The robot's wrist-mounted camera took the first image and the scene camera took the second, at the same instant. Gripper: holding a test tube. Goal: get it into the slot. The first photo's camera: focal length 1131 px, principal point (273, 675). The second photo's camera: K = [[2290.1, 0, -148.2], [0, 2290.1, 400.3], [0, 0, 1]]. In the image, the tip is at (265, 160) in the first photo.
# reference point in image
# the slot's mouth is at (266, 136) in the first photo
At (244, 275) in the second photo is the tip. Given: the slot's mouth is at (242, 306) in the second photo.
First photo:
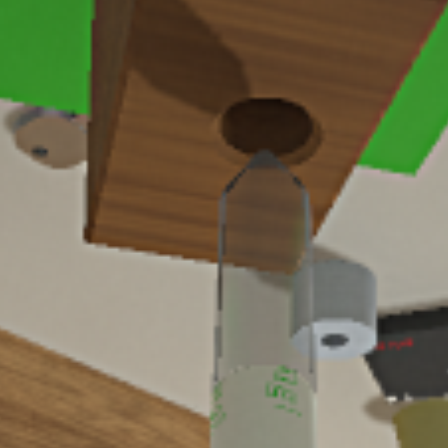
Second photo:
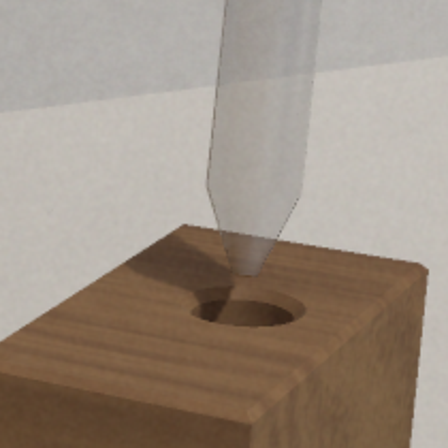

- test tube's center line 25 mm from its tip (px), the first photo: (264, 258)
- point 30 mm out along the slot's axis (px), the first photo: (265, 306)
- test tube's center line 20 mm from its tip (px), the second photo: (258, 139)
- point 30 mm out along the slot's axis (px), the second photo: (257, 105)
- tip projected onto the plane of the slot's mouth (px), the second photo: (242, 305)
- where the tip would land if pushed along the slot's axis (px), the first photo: (265, 134)
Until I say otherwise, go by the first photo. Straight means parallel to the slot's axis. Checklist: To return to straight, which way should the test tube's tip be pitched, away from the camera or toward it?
The tip should be pitched 22° toward the camera.
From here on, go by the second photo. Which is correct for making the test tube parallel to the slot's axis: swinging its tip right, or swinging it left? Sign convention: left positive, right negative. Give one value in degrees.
-2
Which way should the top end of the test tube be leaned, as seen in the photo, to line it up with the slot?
Left
